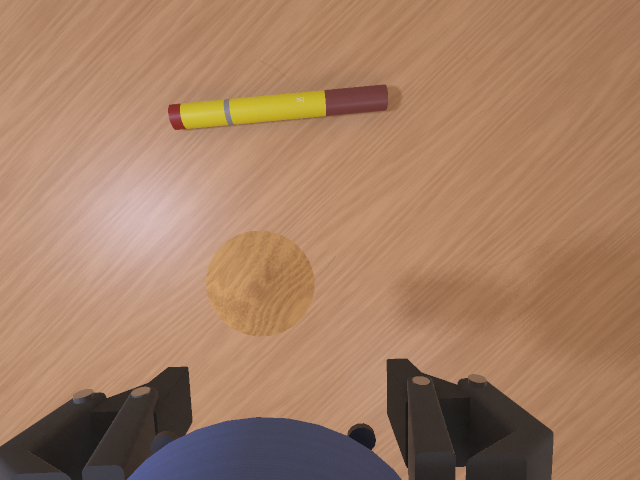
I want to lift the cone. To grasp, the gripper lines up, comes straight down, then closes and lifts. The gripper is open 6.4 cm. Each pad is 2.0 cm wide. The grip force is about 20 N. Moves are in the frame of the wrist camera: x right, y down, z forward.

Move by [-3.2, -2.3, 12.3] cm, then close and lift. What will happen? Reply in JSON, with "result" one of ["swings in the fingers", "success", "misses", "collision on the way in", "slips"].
{"result": "slips"}

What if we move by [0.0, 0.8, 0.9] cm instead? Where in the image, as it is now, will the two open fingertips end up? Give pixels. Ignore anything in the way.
[200, 405] and [382, 398]

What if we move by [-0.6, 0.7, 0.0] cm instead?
[171, 415] and [368, 407]

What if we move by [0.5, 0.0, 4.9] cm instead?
[239, 348] and [377, 343]

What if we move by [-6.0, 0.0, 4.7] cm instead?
[98, 349] and [237, 344]

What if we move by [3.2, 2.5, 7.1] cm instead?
[301, 382] and [421, 377]

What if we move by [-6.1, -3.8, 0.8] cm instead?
[24, 274] and [208, 268]

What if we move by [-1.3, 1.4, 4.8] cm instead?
[199, 378] and [338, 373]

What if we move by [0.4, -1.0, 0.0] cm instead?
[203, 365] and [399, 357]
